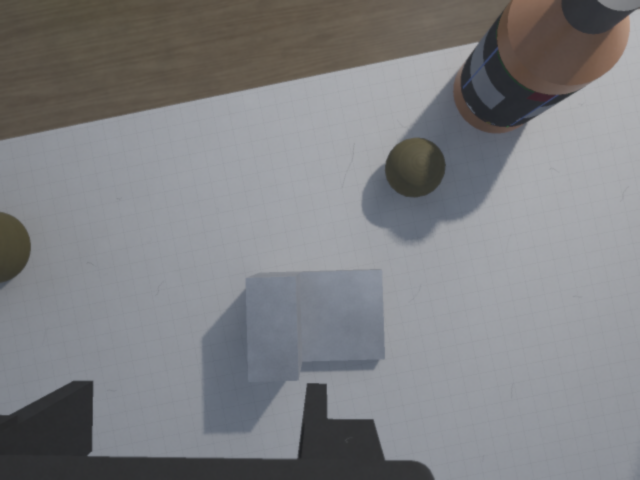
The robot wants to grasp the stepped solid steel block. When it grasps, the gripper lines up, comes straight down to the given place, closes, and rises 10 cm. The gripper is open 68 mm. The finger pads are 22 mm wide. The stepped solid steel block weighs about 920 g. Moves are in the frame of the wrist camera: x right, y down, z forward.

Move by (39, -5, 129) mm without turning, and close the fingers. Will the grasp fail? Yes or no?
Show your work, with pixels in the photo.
Open fingertips: (267, 320) and (374, 321)
Their height above the table: 20 mm
Way in: a finger hits the stepped solid steel block at (251, 311).
Answer: Yes
